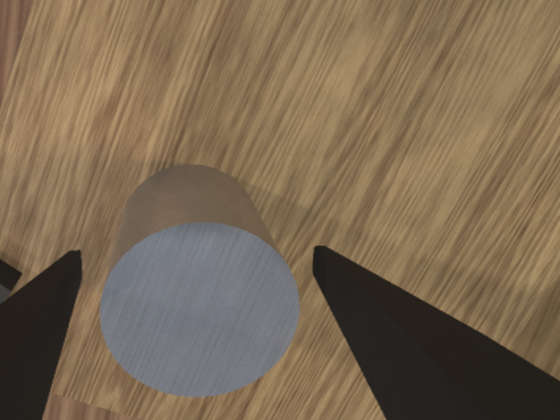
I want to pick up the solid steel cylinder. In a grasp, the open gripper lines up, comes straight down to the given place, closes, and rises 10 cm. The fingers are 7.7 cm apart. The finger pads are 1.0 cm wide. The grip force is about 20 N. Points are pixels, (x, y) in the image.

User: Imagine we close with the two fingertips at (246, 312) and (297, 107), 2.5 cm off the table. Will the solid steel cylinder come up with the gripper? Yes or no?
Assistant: No
